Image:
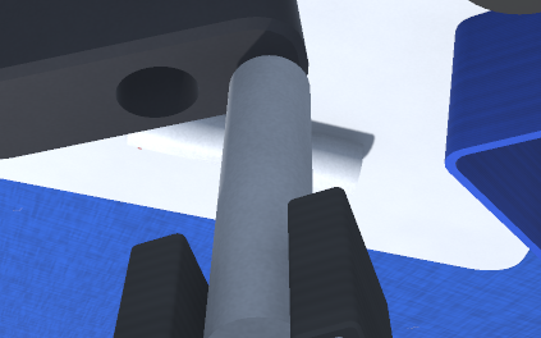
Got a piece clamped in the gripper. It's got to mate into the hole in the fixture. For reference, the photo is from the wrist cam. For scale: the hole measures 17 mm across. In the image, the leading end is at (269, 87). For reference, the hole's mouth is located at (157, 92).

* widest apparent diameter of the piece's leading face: 73 px
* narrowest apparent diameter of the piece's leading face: 61 px
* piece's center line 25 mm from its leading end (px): (266, 163)
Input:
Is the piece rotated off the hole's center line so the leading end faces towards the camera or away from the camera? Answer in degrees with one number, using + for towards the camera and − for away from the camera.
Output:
-20
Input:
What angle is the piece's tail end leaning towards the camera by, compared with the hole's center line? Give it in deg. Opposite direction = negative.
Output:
20
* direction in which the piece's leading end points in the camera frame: [0.02, -0.52, 0.85]
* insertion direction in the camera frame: [-0.12, -0.78, 0.61]
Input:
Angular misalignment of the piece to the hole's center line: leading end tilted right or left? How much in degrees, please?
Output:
7 degrees right
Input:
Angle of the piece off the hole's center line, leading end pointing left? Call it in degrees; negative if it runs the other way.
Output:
-7
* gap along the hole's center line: 4.1 mm
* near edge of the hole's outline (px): (153, 66)
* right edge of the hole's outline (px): (199, 88)
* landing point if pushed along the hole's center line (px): (267, 71)
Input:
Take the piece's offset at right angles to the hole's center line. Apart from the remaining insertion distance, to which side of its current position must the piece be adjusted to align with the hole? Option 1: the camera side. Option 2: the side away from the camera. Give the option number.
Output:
2
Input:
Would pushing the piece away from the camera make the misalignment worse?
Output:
No
